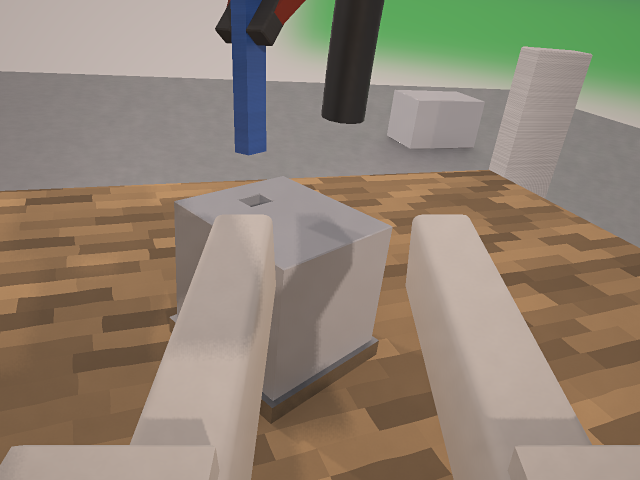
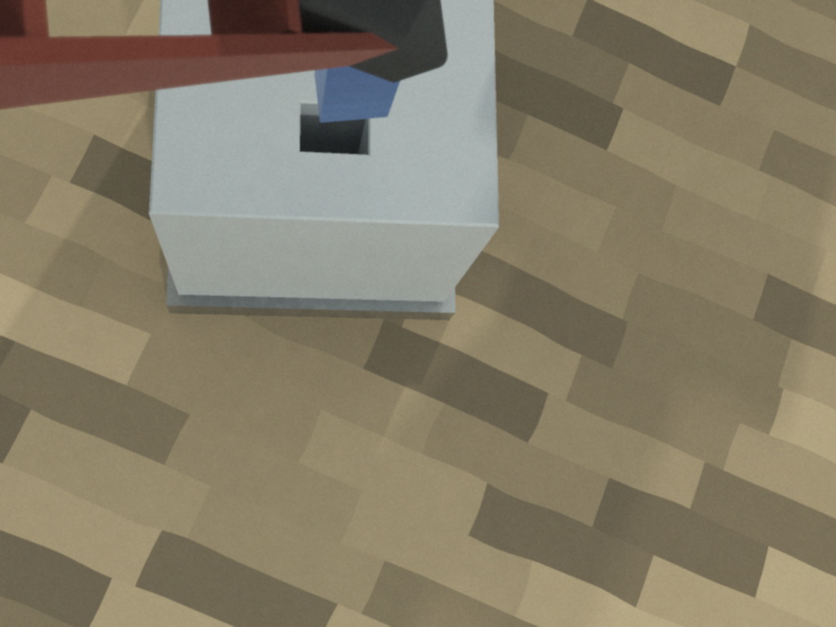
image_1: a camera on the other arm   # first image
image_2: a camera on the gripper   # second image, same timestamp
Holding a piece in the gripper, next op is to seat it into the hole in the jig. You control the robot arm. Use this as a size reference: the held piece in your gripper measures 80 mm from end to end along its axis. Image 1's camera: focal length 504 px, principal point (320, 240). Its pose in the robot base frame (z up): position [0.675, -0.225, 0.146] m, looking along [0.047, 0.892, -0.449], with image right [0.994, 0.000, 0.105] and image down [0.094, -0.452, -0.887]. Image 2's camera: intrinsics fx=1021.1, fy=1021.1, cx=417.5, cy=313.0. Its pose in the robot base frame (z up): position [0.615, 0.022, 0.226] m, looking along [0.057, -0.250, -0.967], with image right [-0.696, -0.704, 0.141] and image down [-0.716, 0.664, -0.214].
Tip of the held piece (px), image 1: (250, 151)
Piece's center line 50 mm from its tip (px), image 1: (248, 13)
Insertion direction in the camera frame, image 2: [-0.14, 0.21, 0.97]
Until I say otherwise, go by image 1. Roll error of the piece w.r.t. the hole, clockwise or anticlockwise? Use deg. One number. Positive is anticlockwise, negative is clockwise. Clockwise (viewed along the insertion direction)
8
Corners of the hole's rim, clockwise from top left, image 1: (238, 199), (259, 193), (273, 200), (251, 206)
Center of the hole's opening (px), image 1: (255, 199)
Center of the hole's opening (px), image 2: (334, 128)
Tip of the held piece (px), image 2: (351, 96)
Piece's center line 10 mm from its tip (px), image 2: (356, 72)
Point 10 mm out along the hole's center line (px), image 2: (338, 103)
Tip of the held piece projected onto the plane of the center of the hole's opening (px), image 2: (341, 145)
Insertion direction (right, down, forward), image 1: [-0.11, 0.89, 0.45]
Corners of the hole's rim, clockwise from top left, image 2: (300, 102), (368, 105), (368, 154), (299, 151)
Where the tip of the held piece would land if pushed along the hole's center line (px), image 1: (248, 198)
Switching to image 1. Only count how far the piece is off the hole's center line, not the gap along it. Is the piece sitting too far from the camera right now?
Yes
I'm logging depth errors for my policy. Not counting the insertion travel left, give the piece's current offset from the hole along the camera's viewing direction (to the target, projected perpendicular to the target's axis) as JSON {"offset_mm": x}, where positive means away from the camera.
{"offset_mm": 1.5}
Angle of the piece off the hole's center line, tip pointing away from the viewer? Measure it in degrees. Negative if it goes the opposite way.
-5
